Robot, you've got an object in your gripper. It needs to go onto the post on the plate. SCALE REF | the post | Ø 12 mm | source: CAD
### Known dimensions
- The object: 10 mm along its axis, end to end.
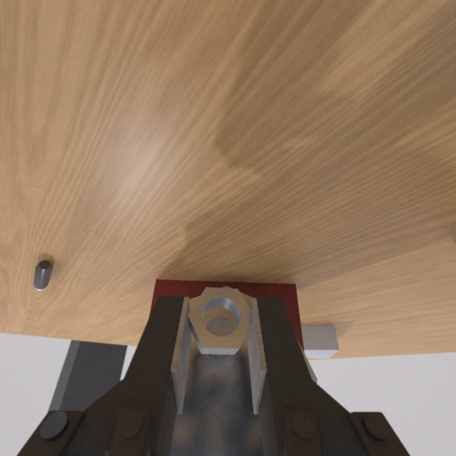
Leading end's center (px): [218, 324]
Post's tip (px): [219, 331]
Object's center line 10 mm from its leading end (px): [221, 316]
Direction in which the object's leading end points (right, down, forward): [-0.14, 0.59, 0.80]
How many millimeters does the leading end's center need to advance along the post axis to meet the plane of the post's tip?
Can't tell exactly from nearly end-on: about 6 to 18 mm. A look from the side would settle it.
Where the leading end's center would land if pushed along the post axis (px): [218, 330]
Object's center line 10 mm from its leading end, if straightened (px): [218, 318]
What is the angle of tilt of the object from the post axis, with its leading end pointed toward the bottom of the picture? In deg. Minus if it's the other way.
4
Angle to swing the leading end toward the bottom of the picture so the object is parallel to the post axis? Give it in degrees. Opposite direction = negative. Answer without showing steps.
-4
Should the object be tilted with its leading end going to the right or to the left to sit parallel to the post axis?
Right
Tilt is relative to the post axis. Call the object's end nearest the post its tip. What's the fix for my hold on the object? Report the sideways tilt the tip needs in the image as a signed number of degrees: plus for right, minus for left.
6°
